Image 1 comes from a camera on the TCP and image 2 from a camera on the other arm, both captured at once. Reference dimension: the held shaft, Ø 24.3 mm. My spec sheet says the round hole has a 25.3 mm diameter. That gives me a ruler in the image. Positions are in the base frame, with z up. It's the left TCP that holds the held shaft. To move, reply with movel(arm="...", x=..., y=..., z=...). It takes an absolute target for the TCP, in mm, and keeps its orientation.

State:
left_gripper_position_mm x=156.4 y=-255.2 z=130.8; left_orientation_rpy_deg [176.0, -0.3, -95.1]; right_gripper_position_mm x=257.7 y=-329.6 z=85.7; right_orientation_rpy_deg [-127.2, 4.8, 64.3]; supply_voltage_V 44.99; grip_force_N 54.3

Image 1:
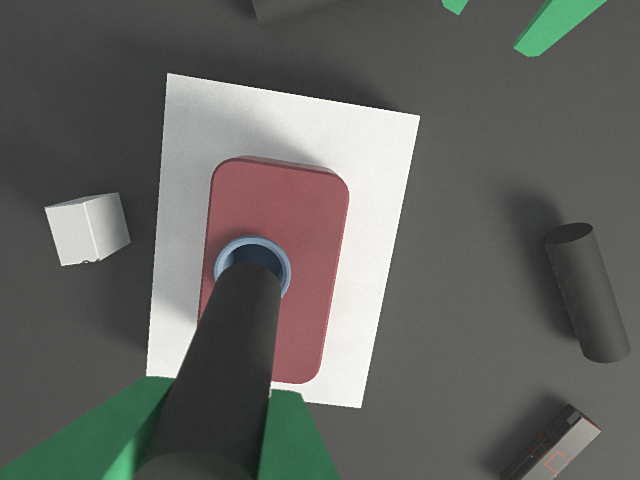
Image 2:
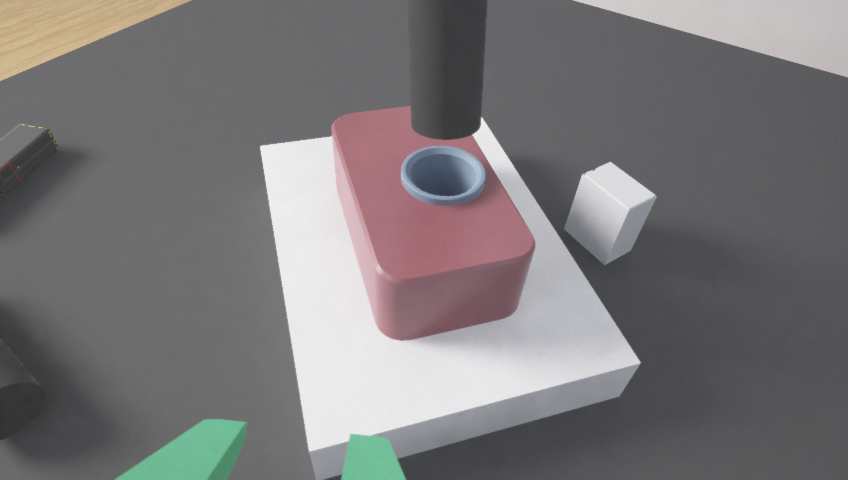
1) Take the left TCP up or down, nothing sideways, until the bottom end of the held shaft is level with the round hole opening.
movel(arm="left", x=156.4, y=-255.2, z=109.4)
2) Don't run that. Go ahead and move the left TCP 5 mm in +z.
movel(arm="left", x=156.4, y=-255.2, z=135.8)
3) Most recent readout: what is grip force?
54.3 N
